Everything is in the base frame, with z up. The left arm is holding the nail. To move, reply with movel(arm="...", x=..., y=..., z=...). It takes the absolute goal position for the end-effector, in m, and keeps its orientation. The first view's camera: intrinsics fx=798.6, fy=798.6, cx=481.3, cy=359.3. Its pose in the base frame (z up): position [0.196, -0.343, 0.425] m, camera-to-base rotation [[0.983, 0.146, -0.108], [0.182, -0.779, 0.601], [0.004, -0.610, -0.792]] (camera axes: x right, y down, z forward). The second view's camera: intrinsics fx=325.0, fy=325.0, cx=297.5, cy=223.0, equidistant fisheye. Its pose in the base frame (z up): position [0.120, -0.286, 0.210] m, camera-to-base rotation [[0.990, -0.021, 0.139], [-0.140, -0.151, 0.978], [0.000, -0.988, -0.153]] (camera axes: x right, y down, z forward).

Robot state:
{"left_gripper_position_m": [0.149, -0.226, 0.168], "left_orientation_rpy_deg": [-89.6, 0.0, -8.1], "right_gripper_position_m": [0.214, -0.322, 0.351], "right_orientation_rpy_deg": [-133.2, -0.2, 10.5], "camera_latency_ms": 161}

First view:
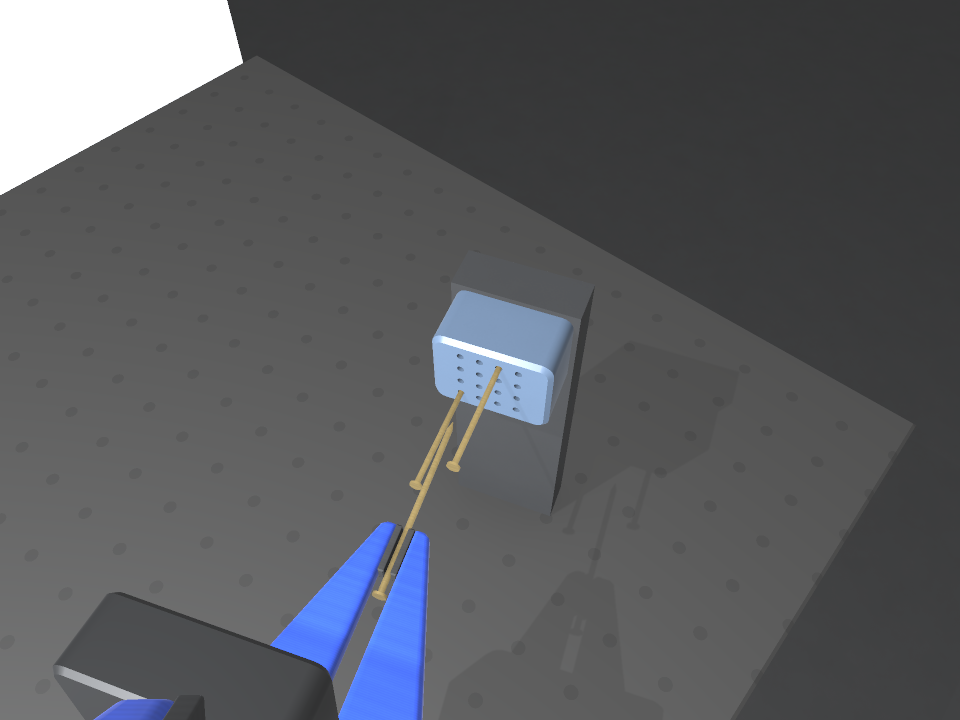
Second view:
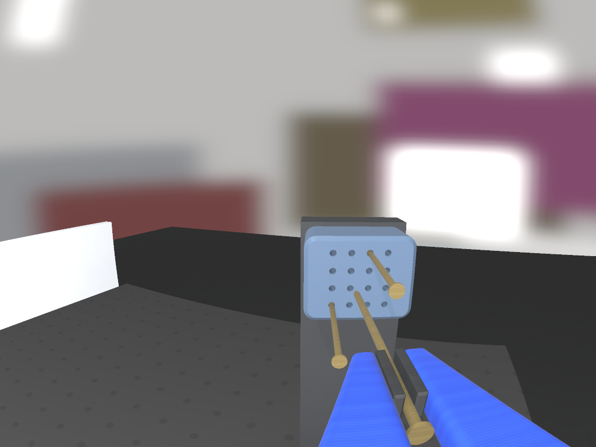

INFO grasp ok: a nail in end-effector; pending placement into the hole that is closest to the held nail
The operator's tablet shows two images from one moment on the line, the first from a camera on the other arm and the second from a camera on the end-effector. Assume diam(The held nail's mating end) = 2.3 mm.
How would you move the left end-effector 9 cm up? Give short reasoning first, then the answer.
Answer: Now at [0.149, -0.226, 0.168]
Move by [0.000, 0.000, 0.090]
x: 0.149 + 0.000 = 0.149
y: -0.226 + 0.000 = -0.226
z: 0.168 + 0.090 = 0.258
Answer: movel(arm="left", x=0.149, y=-0.226, z=0.258)
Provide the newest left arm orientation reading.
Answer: [-89.6, 0.0, -8.1]
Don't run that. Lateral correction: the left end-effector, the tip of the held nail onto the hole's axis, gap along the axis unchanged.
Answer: movel(arm="left", x=0.150, y=-0.226, z=0.168)
